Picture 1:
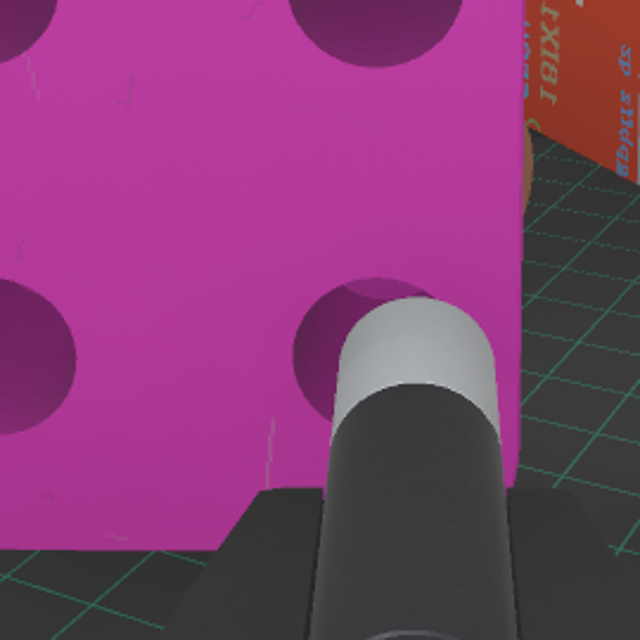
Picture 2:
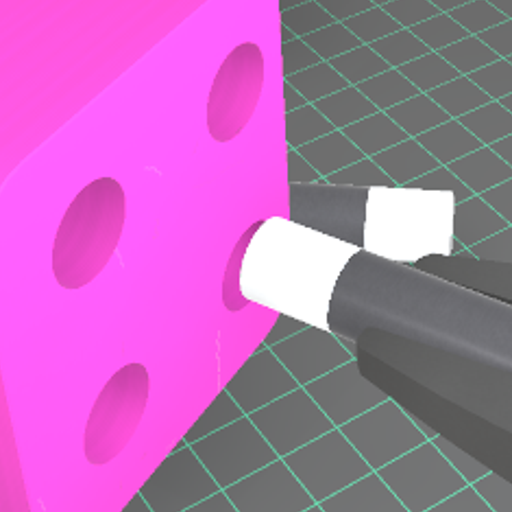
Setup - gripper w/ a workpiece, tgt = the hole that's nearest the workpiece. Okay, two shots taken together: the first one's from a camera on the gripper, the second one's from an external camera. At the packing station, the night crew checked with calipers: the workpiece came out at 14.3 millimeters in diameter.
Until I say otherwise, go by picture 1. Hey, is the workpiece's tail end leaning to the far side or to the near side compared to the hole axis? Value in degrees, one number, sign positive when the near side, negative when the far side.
0
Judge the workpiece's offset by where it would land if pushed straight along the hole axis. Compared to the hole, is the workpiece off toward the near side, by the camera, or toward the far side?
Toward the far side, 1 mm.
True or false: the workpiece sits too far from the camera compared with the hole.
True
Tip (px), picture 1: (416, 367)
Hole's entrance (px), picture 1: (377, 357)
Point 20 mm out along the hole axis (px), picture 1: (370, 470)
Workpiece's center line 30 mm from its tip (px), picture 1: (414, 554)
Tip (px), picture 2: (261, 257)
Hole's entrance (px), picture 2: (248, 265)
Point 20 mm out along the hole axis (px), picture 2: (354, 307)
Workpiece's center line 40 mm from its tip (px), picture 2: (478, 342)
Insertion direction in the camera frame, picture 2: [-0.88, -0.28, 0.39]
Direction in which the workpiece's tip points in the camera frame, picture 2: [-0.88, -0.28, 0.38]
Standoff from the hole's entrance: 0 mm
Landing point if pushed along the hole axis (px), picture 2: (260, 256)
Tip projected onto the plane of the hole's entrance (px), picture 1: (416, 366)
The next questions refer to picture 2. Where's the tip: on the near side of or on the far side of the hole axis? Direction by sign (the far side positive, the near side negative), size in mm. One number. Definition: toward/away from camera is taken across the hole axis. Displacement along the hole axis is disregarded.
3
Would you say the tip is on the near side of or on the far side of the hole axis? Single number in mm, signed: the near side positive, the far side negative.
-3
